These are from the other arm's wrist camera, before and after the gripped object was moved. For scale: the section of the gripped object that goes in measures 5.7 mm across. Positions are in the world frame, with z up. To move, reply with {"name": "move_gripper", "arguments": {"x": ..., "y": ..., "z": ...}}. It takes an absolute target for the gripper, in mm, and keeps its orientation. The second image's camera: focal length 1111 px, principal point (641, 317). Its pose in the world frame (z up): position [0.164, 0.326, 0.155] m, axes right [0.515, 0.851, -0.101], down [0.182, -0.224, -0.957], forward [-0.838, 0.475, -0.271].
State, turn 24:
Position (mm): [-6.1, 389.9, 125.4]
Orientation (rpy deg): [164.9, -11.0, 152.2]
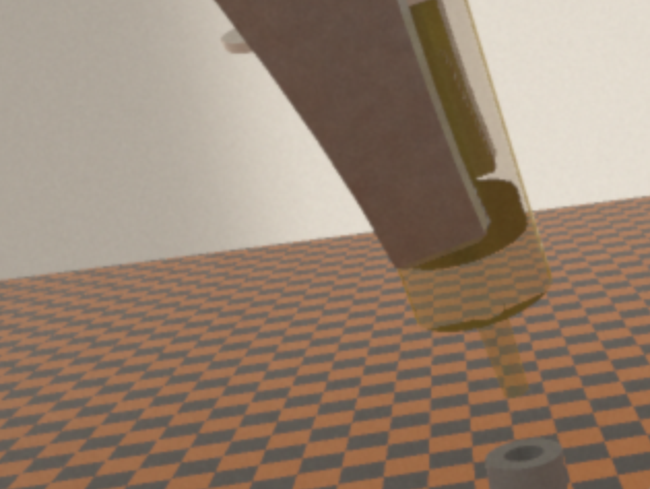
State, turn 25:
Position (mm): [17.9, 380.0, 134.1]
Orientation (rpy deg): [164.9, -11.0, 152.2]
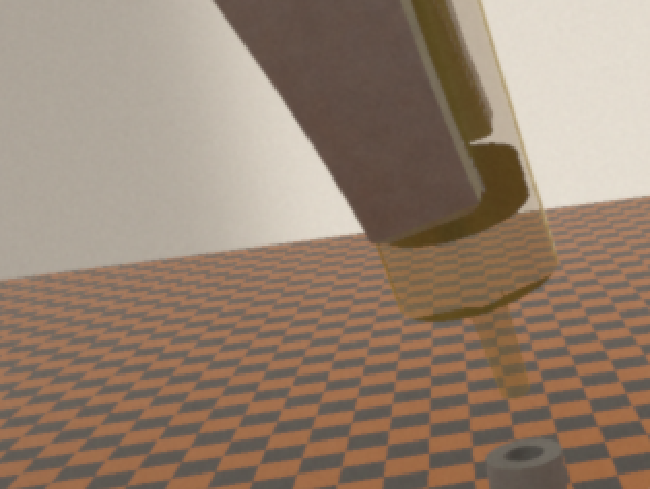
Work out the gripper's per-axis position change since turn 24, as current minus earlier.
[24.0, -9.9, 8.7]

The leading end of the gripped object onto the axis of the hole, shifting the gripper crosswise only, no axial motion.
{"name": "move_gripper", "arguments": {"x": 19.0, "y": 379.4, "z": 134.1}}

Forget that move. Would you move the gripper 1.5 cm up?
{"name": "move_gripper", "arguments": {"x": 17.9, "y": 380.0, "z": 149.1}}
